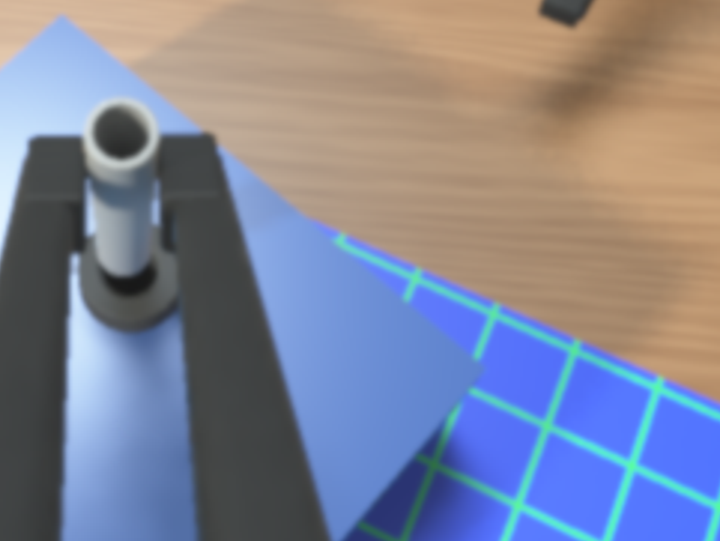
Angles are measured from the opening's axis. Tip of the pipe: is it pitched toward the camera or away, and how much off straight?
Away, 9°

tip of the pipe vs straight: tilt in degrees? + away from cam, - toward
+9°

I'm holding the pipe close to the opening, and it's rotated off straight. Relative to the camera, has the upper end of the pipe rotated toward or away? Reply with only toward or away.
toward

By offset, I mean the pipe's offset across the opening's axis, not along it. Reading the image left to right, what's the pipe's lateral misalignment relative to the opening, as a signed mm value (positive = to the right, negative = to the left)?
-0.9 mm

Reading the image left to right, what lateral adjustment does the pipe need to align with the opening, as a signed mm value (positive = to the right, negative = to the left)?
+0.9 mm

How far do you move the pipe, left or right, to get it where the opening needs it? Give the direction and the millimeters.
0.9 mm right
